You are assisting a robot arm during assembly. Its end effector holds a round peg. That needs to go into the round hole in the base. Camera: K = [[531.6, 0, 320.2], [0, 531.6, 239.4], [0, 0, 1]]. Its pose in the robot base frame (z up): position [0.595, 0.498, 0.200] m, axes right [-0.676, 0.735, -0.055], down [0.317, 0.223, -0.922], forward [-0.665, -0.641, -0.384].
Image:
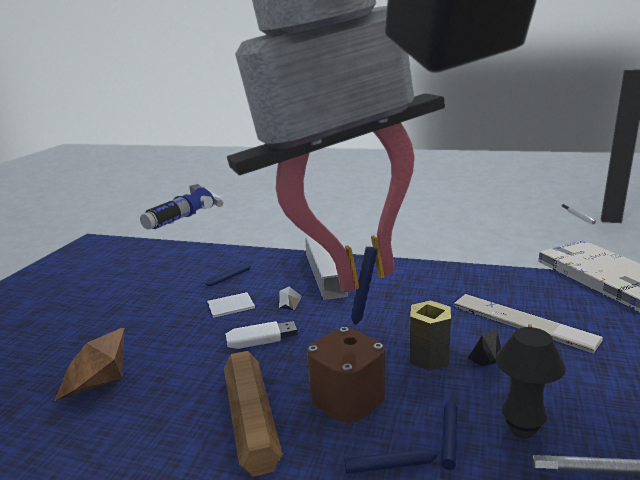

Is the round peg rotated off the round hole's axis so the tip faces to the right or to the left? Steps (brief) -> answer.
Tip at [355, 323]
30 mm back along its center line: [366, 273]
If it were straight, that would be at [353, 274]
The difference has a component of 12.9 px to the right
At about 1.89 px/mm, that's 12.9 / 1.89 = 6.8 mm
Its back end leans asin(6.8 / 30) = 13° that way, so its tip points to the left
Answer: Left

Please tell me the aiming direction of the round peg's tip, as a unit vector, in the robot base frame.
[0.23, -0.10, -0.97]

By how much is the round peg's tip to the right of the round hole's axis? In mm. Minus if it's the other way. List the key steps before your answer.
Tip at [355, 323], round hole at [350, 340]
Gap along the axis ≈ 11.8 mm
Pushed straight in, it lands at [355, 341]
Its miss has a component of 5.5 px to the right
Scale that way ≈ 1.79 px/mm
Offset = 5.5 / 1.79 = 3.1 mm
Answer: +3.1

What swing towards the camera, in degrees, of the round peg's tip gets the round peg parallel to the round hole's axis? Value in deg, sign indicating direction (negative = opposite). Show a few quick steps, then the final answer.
If it were straight, the round peg would be seen about 58° from end-on
It's seen about 65° from end-on
Its back end leans 65 - 58 = 7° further from the camera, so its tip points nearer to the camera
Answer: -7

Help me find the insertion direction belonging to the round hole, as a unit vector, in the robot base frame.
[0.00, 0.00, -1.00]

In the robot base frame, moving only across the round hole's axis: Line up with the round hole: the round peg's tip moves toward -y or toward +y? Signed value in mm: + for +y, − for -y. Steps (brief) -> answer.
Move to the right ≈ -3.0 mm, along [-0.65, 0.76, 0.00]
Move further from the camera ≈ 1.4 mm, along [-0.76, -0.65, 0.00]
y: -3.0 × 0.76 + 1.4 × -0.65 = -3.2 mm
Answer: -3.2

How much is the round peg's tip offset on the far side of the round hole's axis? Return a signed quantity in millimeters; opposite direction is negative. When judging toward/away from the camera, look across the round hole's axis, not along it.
-1.4
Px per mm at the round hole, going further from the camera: 1.0
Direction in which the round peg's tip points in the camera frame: [-0.18, 0.94, 0.29]
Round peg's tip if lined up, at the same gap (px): [349, 322]
